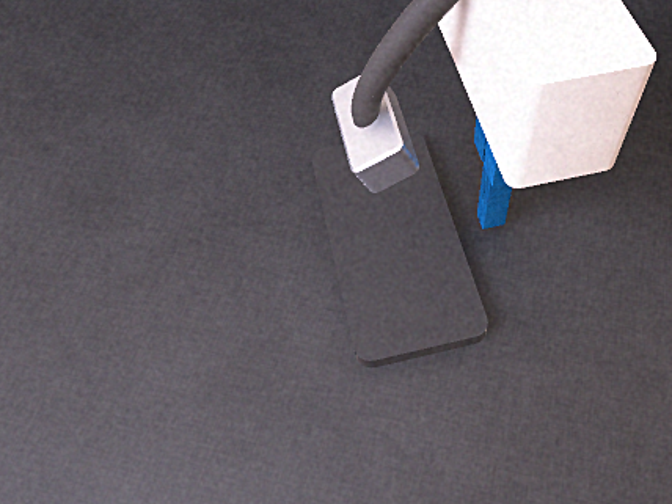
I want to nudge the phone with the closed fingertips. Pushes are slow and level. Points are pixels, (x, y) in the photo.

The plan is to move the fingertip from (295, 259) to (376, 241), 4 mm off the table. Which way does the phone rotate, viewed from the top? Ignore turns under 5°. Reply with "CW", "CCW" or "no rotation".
no rotation
